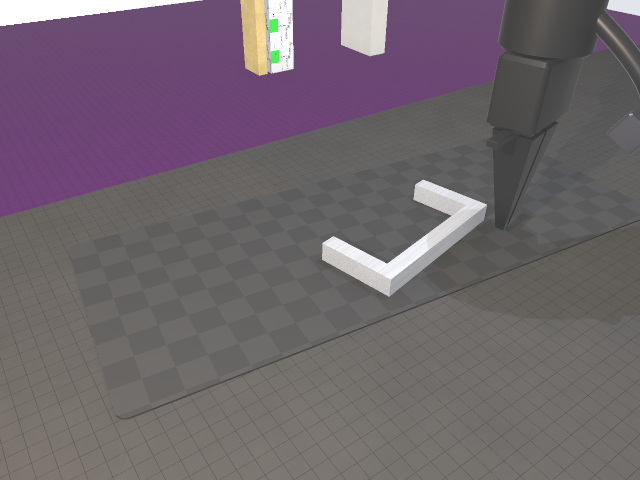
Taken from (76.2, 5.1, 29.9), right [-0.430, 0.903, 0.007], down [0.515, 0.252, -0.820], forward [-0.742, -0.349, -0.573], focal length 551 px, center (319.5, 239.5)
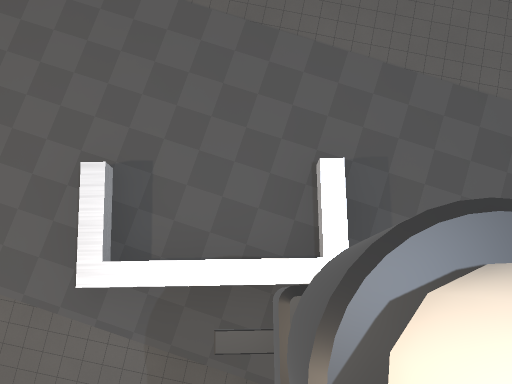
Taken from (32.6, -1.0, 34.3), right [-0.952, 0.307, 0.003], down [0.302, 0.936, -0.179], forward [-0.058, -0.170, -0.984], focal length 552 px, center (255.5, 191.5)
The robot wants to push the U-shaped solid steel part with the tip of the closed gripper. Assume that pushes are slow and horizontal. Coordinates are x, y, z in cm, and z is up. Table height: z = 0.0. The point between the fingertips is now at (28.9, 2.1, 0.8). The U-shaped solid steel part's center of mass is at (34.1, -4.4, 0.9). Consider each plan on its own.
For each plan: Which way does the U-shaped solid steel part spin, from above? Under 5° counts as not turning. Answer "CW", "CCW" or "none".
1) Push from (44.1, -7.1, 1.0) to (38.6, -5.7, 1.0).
none
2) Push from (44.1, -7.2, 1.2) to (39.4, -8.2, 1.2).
CW
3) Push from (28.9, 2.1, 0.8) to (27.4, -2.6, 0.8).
CCW
